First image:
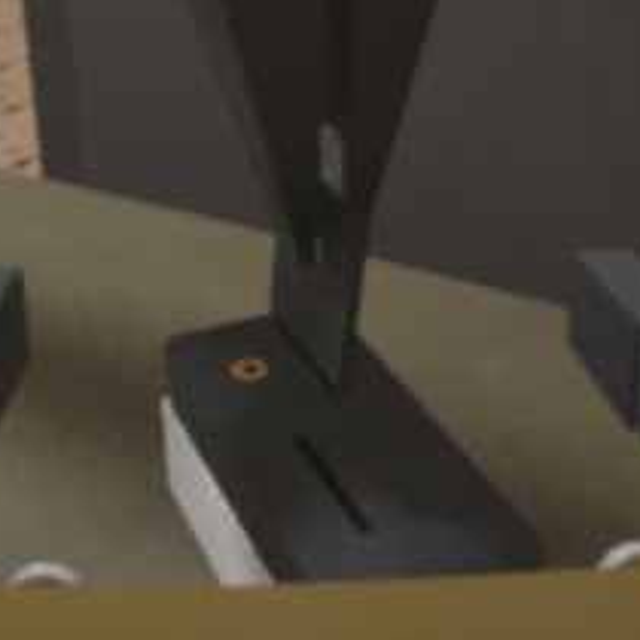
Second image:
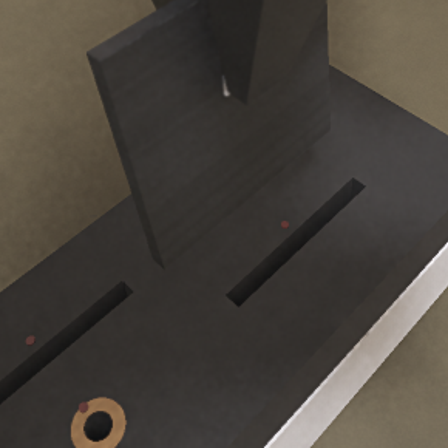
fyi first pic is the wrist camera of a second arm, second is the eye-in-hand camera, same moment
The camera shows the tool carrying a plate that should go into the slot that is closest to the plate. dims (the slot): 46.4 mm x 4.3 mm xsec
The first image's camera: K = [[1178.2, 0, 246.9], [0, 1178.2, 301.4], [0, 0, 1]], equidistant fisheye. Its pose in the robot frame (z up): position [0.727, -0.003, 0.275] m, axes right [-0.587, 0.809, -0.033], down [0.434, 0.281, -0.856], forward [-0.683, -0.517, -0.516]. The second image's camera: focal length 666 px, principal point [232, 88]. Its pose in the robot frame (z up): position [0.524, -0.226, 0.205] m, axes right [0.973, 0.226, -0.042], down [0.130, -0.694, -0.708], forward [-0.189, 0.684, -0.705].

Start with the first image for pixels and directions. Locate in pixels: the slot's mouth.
[330, 481]
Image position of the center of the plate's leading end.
[306, 346]
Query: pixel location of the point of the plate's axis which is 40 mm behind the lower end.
[321, 211]
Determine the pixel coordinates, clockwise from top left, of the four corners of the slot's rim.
[290, 436], [304, 433], [375, 530], [360, 535]
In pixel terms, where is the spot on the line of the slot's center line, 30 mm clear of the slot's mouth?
[331, 393]
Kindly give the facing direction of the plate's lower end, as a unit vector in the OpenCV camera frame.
[-0.07, 0.87, 0.48]
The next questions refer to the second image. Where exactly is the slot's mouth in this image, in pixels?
[300, 237]
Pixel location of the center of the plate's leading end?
[248, 190]
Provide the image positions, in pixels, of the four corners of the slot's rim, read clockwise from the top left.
[225, 295], [353, 177], [366, 186], [238, 307]
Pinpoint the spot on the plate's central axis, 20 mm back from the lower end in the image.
[237, 115]
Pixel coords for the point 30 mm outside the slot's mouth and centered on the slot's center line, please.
[304, 159]
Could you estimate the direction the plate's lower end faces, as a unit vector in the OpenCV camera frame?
[0.12, 0.76, 0.64]
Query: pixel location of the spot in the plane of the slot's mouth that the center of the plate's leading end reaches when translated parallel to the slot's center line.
[252, 281]
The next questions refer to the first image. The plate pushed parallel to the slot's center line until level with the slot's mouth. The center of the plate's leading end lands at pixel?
[307, 448]
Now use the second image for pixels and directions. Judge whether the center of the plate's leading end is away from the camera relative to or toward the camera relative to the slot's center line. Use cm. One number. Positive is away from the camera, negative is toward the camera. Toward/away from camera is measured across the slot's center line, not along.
-1.20
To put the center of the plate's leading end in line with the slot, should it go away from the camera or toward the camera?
Away
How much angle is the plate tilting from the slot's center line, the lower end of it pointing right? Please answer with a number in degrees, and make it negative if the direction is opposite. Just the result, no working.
5
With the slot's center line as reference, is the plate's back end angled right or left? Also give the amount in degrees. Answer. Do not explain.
Left, 5°
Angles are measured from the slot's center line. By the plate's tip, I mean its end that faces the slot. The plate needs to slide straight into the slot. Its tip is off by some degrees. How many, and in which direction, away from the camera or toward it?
4 degrees, toward the camera.
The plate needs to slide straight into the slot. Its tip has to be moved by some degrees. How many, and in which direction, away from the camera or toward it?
4 degrees, away from the camera.
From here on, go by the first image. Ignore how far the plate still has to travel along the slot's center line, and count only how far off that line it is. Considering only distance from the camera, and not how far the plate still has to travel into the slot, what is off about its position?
It is too far from the camera
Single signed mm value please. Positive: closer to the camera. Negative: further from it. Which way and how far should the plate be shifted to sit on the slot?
15.0
